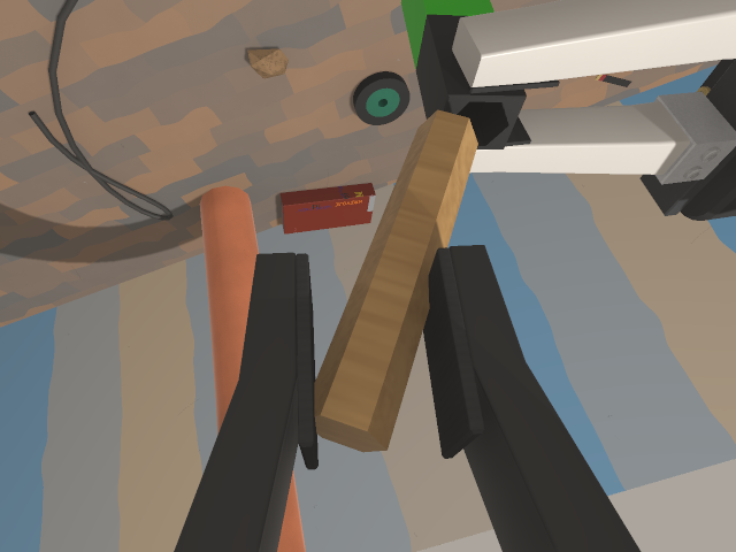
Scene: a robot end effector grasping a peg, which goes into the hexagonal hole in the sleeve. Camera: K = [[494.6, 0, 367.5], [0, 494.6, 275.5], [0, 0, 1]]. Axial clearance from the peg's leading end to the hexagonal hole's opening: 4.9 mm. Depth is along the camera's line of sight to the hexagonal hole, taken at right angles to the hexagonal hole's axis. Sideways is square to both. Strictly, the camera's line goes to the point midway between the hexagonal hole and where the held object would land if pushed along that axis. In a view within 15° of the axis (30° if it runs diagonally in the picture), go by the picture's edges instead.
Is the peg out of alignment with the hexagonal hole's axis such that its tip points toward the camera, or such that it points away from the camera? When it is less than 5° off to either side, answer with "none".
Away
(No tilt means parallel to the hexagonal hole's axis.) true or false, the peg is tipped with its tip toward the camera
false
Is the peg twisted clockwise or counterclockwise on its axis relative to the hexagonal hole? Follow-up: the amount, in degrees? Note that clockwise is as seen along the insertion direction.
Counterclockwise, 2°
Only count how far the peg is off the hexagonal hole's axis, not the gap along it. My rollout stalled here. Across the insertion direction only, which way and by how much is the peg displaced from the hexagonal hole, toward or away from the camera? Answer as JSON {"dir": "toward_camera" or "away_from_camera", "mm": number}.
{"dir": "toward_camera", "mm": 5}
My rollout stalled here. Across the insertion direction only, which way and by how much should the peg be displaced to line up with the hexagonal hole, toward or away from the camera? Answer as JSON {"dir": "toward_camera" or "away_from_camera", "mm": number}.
{"dir": "away_from_camera", "mm": 5}
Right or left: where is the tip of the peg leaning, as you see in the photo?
right
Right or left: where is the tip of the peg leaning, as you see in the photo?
right
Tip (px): [447, 135]
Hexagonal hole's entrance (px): [477, 125]
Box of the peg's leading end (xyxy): [419, 110, 477, 158]
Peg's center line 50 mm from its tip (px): [384, 316]
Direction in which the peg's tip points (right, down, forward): [0.31, -0.79, 0.53]
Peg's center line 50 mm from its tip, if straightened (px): [496, 332]
